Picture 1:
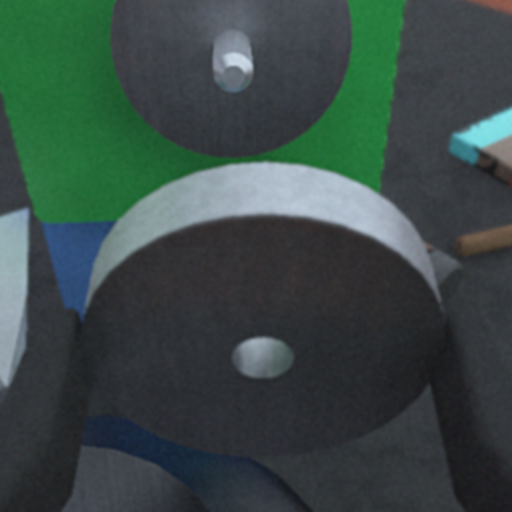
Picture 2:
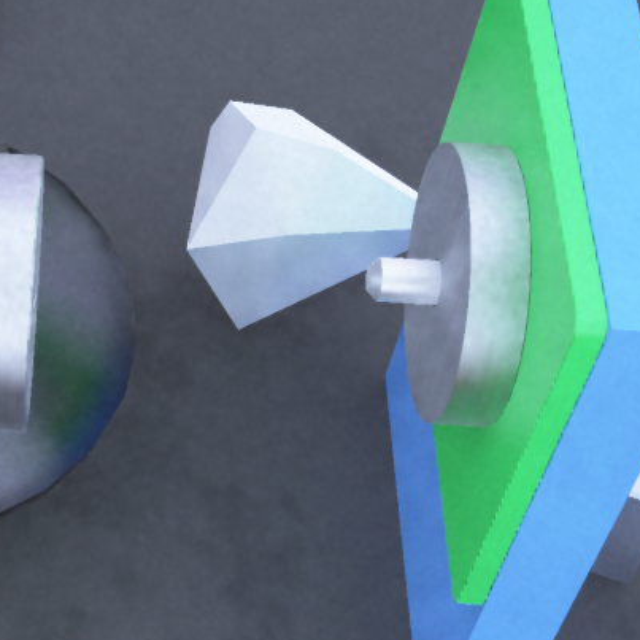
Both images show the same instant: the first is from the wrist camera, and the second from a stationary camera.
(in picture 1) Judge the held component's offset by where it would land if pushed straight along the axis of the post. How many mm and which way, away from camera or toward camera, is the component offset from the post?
5.8 mm away from the camera.

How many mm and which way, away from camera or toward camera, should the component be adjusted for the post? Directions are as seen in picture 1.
5.8 mm toward the camera.

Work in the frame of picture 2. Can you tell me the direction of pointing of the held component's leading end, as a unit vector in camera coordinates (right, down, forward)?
[0.99, 0.06, -0.09]

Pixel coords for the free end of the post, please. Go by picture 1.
[233, 76]

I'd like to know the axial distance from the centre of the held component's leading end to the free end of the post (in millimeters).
46.0

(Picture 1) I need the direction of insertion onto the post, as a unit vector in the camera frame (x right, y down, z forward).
[-0.04, -0.73, 0.68]

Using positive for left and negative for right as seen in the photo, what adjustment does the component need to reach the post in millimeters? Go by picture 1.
+1.7 mm

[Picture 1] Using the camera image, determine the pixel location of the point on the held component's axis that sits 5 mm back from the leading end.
[262, 338]

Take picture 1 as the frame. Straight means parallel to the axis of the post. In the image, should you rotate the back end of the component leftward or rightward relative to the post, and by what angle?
Rightward, 2°

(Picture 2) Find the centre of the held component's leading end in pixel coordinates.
[35, 294]

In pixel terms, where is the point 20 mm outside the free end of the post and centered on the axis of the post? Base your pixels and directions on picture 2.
[224, 269]

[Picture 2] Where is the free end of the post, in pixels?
[368, 278]

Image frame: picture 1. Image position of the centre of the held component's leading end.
[261, 306]

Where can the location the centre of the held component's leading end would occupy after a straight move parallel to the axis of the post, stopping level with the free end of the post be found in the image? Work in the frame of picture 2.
[361, 314]

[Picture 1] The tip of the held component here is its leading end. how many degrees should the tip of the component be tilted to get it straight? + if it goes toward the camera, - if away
-3°

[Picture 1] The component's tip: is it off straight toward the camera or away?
Toward, by 3°.

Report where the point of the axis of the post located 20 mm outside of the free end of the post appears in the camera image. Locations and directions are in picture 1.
[237, 145]

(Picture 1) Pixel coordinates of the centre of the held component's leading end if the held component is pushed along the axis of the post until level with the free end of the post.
[246, 111]

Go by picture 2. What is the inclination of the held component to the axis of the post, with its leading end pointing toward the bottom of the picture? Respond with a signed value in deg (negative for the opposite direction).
0
